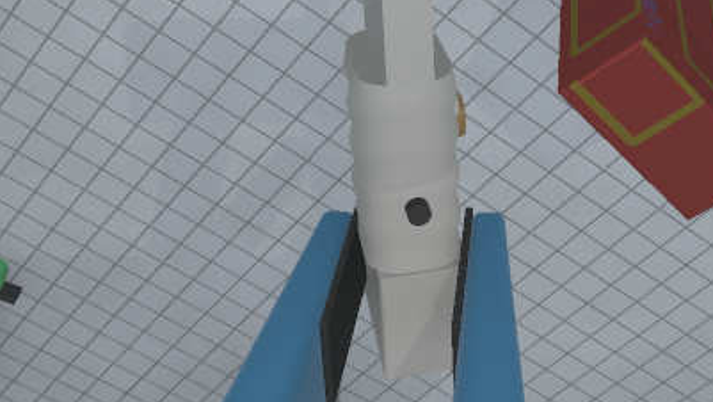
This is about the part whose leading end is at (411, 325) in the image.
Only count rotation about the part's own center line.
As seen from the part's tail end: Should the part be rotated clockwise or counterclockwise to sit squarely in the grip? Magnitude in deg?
17° clockwise
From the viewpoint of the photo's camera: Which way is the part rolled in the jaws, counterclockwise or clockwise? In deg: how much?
17° counterclockwise
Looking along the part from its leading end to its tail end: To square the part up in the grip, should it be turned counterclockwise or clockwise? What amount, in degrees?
17° counterclockwise
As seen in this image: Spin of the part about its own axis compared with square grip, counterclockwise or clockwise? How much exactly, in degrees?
17° counterclockwise
